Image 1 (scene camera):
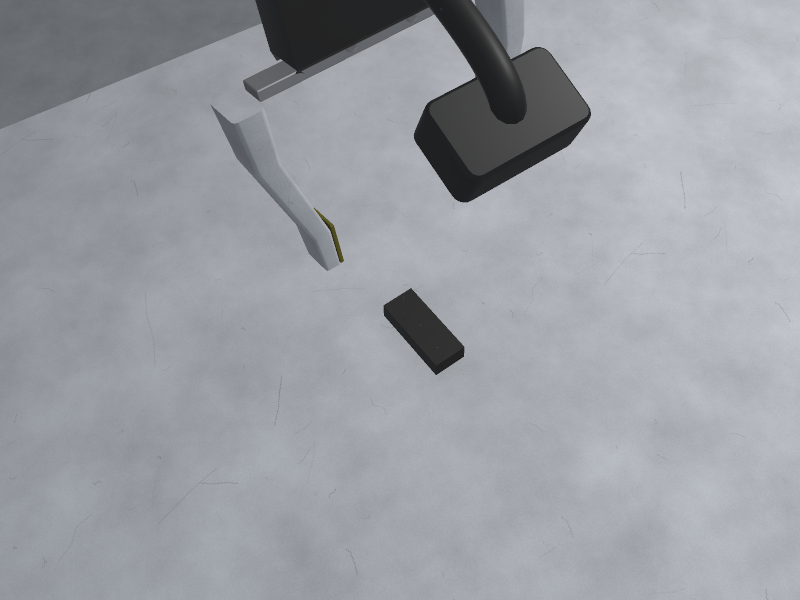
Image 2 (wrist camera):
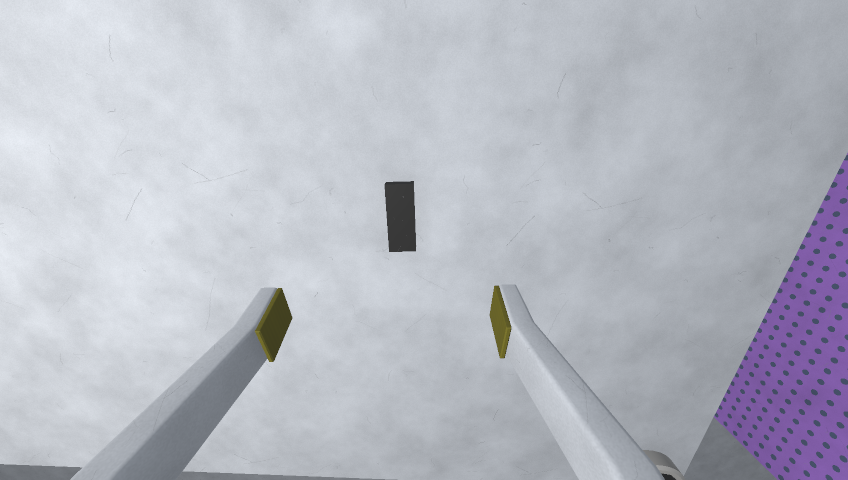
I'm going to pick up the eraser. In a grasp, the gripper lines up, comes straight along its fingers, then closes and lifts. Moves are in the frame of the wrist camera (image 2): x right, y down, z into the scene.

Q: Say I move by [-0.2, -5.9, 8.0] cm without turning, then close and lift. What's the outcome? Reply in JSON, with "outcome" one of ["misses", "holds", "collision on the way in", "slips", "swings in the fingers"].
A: {"outcome": "misses"}

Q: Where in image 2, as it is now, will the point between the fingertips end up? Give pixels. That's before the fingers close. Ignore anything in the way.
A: [399, 201]
